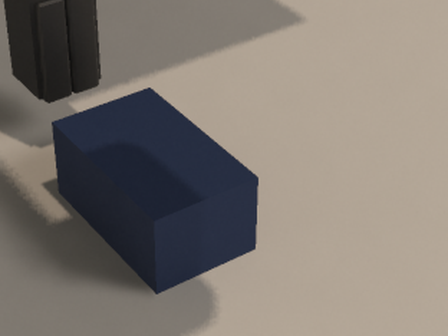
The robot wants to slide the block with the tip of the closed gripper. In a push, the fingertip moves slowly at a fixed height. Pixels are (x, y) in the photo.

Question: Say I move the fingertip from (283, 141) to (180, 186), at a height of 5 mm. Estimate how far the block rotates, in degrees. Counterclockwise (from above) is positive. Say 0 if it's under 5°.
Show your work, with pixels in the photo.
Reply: In the photo, it goes mostly left.
The center of mass is at (153, 185). Projected to the push's height, it's at (153, 197).
The push's line passes through the center of mass.
Pushing left, through the center of mass, slides it with almost no turn.
Answer: 0
